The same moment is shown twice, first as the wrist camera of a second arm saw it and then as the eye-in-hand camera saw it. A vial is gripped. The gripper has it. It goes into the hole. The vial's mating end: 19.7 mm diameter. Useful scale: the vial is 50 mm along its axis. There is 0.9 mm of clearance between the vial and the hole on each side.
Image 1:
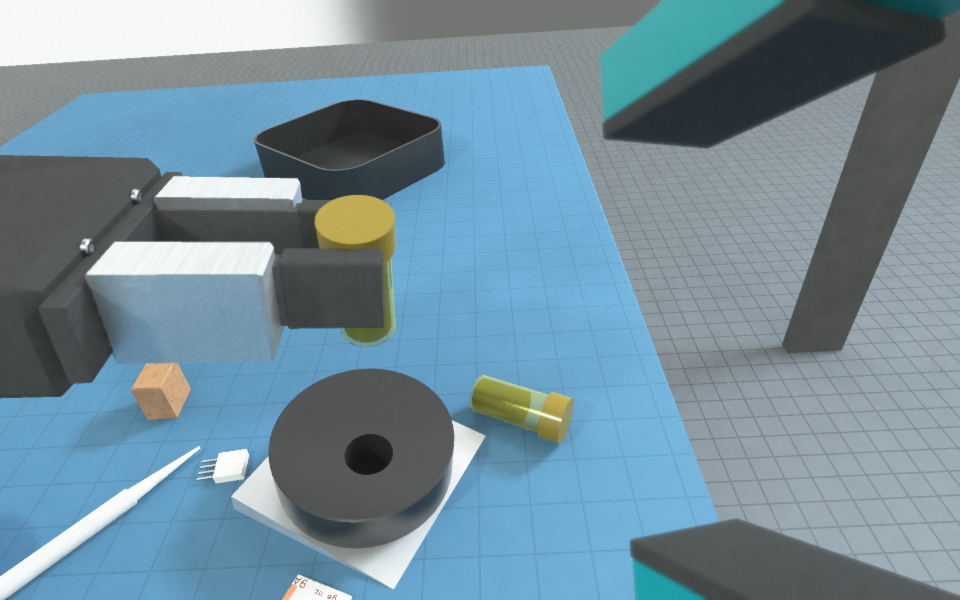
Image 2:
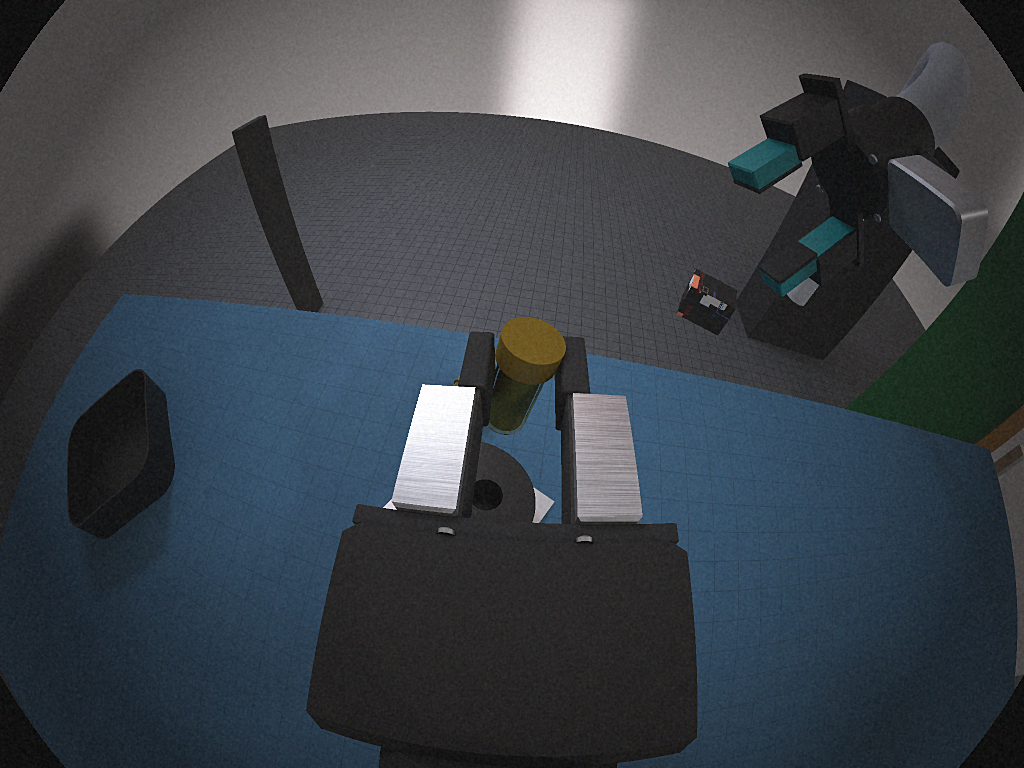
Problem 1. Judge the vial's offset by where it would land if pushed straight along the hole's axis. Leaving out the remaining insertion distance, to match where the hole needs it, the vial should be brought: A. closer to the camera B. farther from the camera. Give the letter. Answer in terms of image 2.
A
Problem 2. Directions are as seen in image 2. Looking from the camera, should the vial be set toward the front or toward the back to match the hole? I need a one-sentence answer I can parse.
It should be set toward the front.
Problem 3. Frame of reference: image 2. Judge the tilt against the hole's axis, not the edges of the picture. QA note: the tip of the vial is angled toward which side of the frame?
Left
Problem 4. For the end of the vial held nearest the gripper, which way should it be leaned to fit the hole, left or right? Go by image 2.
left
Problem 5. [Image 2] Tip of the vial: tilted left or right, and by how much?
Left by 5°
